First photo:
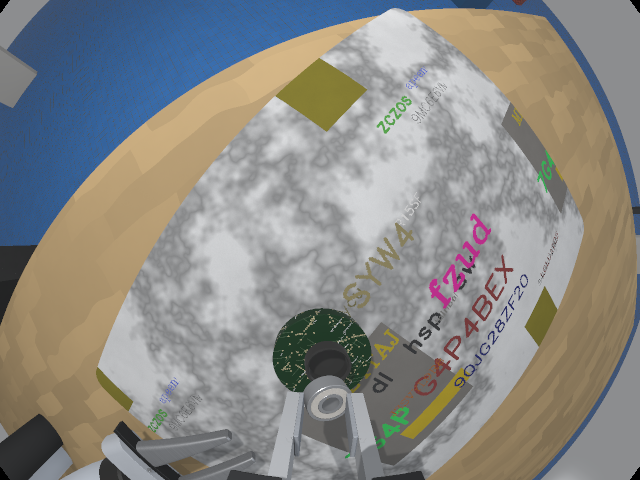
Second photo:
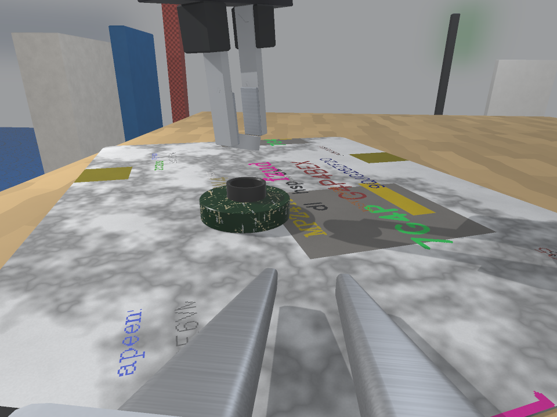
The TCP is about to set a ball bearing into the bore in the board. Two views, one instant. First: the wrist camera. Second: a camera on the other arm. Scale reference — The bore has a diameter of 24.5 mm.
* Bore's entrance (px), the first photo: (328, 367)
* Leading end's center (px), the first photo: (324, 394)
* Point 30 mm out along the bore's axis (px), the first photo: (336, 395)
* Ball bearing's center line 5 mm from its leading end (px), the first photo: (327, 399)
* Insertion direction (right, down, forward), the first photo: [-0.10, -0.01, 1.00]
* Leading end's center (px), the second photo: (241, 148)
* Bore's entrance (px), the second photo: (246, 182)
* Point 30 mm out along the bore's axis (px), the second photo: (245, 141)
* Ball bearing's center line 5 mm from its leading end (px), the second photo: (242, 140)
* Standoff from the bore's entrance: 26 mm
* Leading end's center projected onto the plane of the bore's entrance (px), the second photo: (242, 184)
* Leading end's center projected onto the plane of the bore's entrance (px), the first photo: (319, 370)

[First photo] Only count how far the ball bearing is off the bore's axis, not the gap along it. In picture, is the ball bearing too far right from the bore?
No

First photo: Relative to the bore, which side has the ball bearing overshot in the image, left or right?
Left

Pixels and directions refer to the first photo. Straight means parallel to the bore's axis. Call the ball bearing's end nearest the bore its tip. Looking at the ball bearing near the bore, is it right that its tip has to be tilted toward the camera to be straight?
No

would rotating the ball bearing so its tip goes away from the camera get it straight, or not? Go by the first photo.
yes

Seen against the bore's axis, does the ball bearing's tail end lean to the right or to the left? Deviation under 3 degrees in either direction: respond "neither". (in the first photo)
Right
